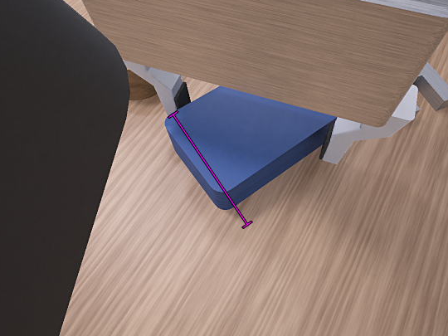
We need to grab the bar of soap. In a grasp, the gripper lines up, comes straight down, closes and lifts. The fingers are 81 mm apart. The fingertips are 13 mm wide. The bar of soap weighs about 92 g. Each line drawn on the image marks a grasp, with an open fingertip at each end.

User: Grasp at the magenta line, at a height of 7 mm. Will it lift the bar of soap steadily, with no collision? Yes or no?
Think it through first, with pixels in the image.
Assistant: Open fingertips: (173, 114) and (247, 224)
Way in: clear.
The fingers overlap it by 18 mm from their tips.
Width at the pads: 54 mm
Once gripped, the pads press on it head-on.
Weight: about 92 g
Center of mass: (254, 127), 34 mm horizontally from the middle of where it's gripped
The pads can hold that.
Answer: Yes
